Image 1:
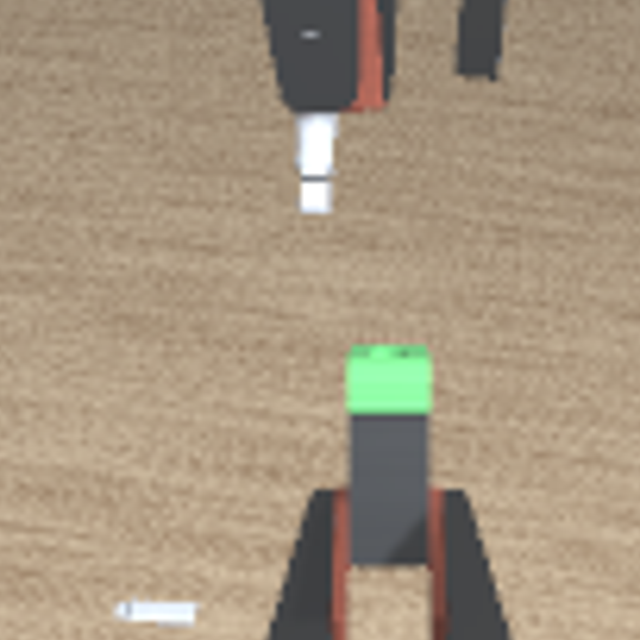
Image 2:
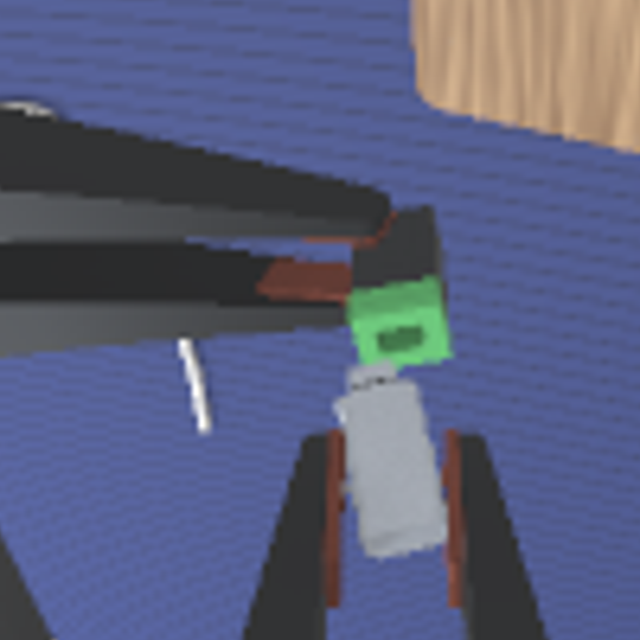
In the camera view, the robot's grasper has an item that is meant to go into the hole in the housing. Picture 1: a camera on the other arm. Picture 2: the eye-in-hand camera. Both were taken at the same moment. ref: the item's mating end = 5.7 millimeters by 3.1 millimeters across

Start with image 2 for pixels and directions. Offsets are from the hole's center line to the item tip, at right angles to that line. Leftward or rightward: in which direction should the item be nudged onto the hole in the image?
Rightward
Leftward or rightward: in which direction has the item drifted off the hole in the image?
Leftward
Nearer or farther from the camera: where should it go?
farther
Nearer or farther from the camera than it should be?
nearer
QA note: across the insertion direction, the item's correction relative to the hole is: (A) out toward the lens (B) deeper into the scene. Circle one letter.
B
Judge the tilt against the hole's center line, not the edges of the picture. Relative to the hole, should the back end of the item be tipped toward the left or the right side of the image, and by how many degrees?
Toward the left side, 7 degrees
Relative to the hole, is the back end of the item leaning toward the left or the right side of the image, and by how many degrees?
Toward the right side, 7 degrees
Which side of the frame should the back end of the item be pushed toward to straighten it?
Left
